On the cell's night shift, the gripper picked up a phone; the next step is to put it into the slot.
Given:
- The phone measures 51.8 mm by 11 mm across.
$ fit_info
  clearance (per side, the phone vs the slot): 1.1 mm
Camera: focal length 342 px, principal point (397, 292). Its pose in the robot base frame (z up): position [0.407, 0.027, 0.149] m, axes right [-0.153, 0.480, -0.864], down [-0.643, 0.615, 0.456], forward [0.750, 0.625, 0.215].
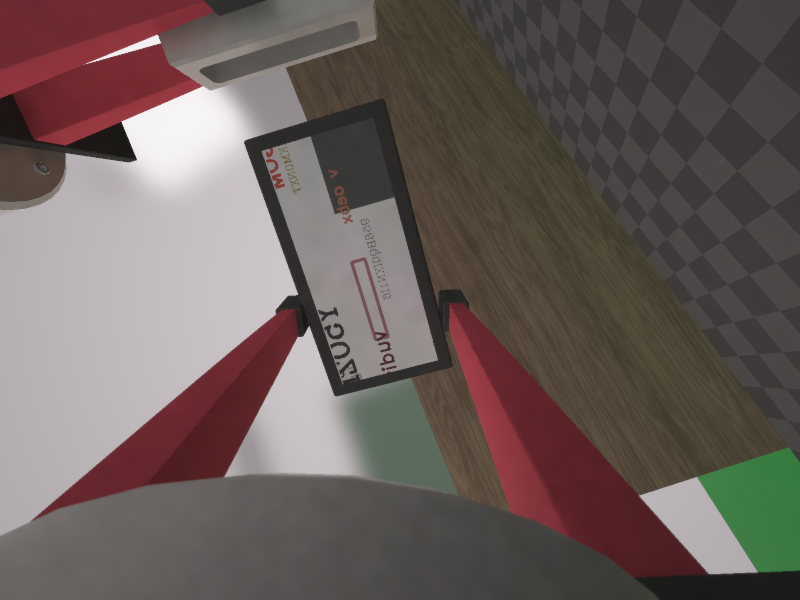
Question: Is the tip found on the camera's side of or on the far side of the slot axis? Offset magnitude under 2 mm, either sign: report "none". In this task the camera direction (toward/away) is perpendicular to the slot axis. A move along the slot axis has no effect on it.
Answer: far side

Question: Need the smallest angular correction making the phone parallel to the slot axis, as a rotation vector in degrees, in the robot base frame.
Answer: [0, 0, 0]

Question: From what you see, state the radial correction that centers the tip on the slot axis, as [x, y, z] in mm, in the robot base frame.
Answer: [-3.1, -2.6, 3.0]

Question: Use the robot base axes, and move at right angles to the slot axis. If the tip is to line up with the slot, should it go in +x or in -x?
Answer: -x

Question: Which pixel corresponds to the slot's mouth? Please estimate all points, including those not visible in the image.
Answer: (282, 54)

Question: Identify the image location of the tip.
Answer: (315, 123)

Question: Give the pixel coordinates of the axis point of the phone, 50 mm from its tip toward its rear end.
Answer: (356, 256)

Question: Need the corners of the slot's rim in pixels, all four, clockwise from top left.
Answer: (196, 69), (357, 19), (361, 39), (216, 84)

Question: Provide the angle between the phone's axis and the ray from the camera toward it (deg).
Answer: 75°

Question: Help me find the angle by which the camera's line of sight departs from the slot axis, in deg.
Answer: 66°

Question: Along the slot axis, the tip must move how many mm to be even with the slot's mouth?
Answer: 22.2 mm

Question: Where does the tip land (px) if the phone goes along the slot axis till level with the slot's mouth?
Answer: (295, 55)
